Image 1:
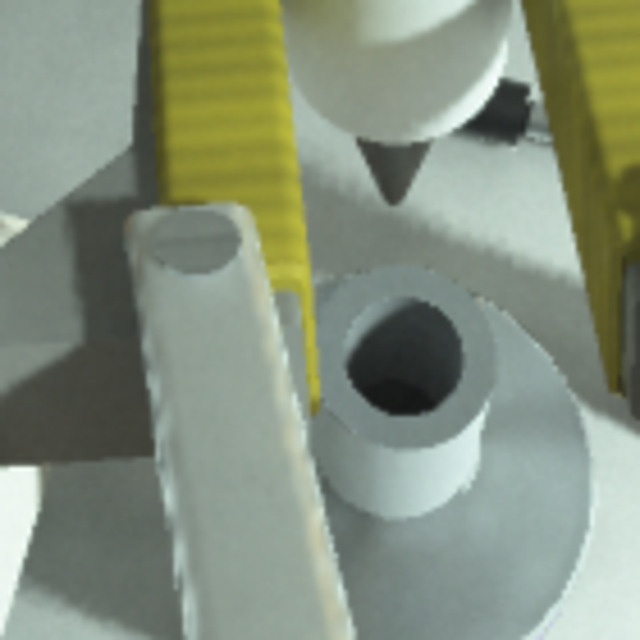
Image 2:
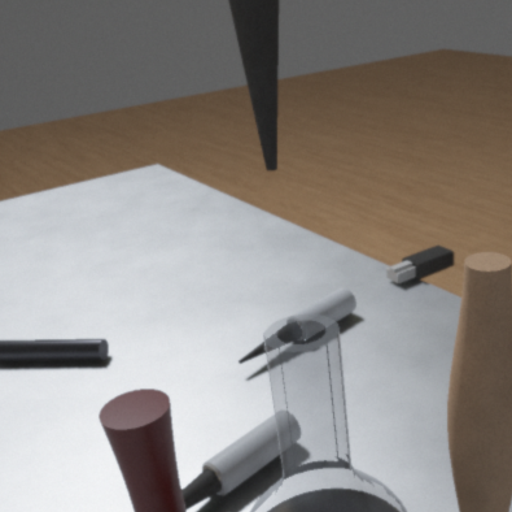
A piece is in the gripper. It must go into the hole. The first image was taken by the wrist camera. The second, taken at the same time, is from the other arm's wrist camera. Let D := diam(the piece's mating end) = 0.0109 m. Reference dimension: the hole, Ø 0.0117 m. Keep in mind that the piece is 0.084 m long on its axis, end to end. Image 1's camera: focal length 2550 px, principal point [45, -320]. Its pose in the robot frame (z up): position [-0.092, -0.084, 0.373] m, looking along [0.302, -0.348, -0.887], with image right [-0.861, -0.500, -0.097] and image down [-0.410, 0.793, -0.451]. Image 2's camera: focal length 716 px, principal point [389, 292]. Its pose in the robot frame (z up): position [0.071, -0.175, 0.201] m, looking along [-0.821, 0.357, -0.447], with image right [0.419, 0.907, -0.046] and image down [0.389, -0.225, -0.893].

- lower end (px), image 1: [393, 192]
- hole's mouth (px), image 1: [403, 356]
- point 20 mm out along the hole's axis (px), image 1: [409, 308]
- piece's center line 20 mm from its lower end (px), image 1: [393, 123]
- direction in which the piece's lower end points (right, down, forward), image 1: [0.12, 0.45, 0.89]
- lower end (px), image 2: [271, 169]
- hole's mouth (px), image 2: [301, 332]
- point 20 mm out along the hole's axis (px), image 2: [292, 254]
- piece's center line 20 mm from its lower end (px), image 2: [261, 69]
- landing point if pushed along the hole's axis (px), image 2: [293, 343]
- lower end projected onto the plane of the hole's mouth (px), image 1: [383, 306]
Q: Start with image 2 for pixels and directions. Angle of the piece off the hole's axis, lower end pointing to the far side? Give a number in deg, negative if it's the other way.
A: 1
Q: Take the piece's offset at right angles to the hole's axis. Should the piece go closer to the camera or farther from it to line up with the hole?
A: Farther
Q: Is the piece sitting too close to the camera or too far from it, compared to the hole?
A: Too close
